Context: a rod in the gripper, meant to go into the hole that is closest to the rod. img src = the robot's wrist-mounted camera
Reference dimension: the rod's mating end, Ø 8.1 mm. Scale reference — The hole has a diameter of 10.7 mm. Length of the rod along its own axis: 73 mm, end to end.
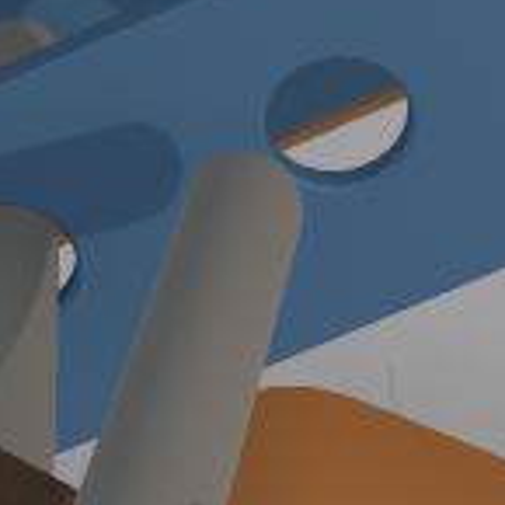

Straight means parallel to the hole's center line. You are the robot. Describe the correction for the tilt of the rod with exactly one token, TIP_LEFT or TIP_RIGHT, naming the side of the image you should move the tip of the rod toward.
TIP_LEFT

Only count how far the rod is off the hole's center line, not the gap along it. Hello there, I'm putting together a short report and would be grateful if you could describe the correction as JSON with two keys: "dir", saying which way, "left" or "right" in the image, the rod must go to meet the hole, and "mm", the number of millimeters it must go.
{"dir": "right", "mm": 7.3}

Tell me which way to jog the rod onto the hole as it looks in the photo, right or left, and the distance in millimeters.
Right, 7.3 millimeters

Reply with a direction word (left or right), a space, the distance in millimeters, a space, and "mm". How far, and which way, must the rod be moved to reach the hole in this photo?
right 7.3 mm

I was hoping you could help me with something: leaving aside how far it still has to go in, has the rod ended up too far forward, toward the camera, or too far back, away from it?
forward

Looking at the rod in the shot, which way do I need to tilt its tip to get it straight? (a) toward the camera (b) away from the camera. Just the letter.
a

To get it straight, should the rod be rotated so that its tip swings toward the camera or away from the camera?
Toward the camera
